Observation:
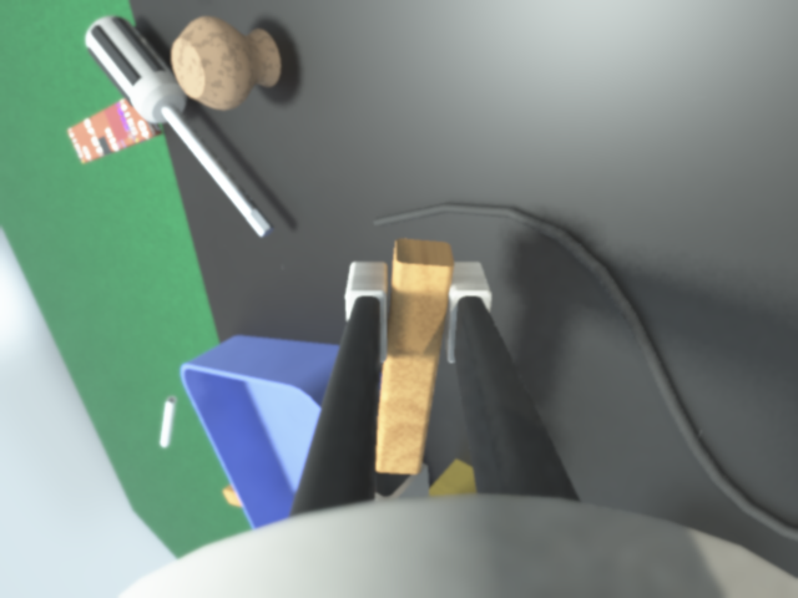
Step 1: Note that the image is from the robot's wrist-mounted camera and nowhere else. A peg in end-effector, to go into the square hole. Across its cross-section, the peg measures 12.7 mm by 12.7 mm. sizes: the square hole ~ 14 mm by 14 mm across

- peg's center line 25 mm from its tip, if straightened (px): (391, 386)
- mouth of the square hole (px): (384, 471)
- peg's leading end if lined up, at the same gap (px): (383, 464)
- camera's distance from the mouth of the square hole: 15.3 cm
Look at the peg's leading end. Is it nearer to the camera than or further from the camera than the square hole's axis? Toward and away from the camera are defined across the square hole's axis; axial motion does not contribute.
further
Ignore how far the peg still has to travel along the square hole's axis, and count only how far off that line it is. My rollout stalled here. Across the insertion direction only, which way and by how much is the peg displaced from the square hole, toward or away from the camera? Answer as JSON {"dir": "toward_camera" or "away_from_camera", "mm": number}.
{"dir": "away_from_camera", "mm": 3}
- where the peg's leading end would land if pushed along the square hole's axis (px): (398, 461)
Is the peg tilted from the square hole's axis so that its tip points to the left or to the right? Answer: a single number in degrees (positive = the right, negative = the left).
-9
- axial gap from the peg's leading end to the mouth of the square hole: 2 mm
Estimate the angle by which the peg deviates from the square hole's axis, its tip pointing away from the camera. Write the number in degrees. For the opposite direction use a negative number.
2
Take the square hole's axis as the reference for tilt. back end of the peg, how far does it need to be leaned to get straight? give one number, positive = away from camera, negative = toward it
+2°
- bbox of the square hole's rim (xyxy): [349, 445, 419, 500]
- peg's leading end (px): (397, 455)
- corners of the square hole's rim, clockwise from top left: (349, 475), (382, 445), (419, 466), (387, 500)
